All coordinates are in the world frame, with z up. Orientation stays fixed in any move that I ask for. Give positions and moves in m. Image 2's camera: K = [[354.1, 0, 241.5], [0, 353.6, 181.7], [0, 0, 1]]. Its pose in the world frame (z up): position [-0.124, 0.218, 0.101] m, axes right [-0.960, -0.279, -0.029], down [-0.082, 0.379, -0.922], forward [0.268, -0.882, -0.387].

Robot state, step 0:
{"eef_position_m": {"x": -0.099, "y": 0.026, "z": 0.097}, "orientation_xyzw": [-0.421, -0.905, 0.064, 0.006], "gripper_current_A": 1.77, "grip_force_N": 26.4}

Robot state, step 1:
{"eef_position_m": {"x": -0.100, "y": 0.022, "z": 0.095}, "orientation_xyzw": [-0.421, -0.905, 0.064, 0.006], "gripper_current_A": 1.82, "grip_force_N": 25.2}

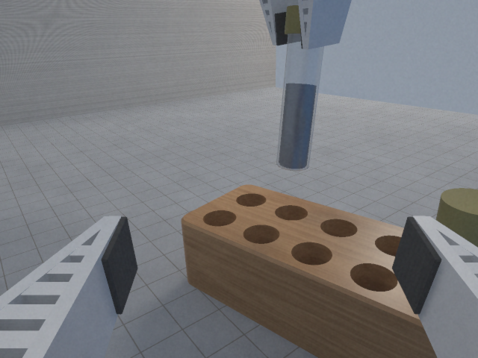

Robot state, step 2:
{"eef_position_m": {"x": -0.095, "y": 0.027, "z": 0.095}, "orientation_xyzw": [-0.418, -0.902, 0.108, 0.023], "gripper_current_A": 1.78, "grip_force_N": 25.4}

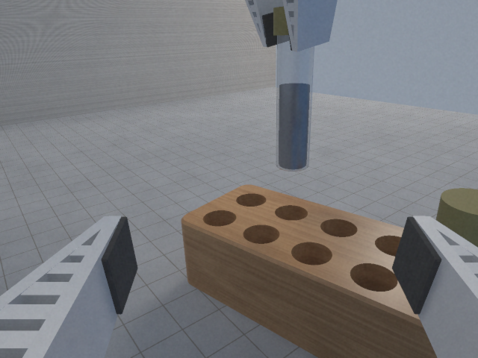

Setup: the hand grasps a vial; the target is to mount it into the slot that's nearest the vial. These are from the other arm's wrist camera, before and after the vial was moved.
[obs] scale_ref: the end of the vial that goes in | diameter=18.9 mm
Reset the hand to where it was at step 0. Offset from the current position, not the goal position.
{"x": -0.004, "y": -0.001, "z": 0.002}
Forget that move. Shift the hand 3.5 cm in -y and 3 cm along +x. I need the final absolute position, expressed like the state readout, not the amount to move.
{"x": -0.065, "y": -0.008, "z": 0.095}
